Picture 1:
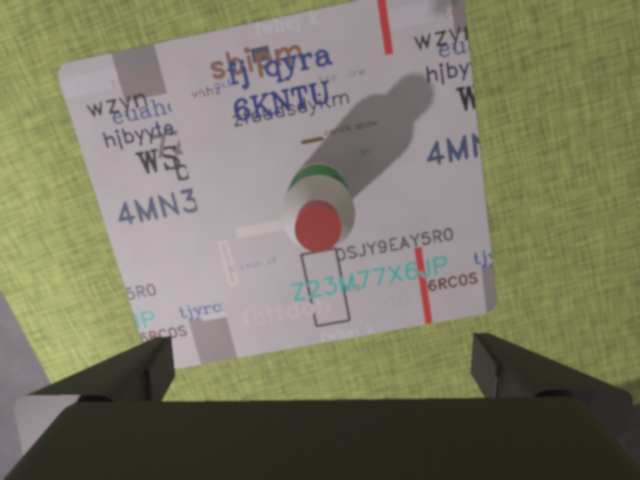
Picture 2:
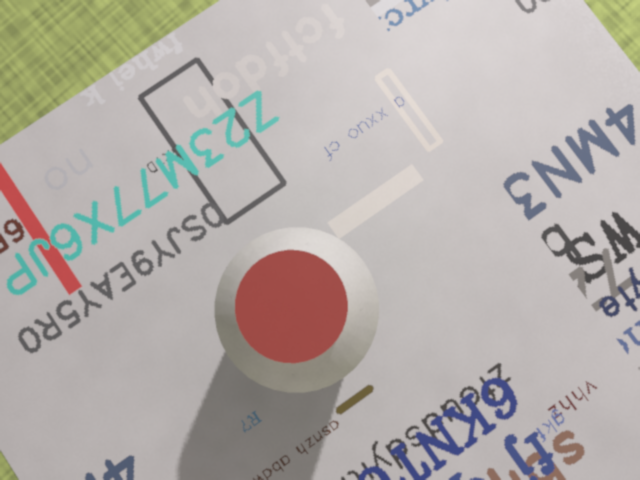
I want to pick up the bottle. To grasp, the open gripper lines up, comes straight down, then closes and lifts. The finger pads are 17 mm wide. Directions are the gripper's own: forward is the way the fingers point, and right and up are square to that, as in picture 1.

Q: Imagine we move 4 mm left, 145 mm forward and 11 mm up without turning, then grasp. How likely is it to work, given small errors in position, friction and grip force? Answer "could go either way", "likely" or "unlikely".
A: likely

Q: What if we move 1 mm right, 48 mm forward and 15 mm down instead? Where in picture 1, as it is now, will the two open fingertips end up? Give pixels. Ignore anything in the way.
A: (207, 335) and (439, 333)

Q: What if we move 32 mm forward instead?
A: (195, 320) and (449, 317)
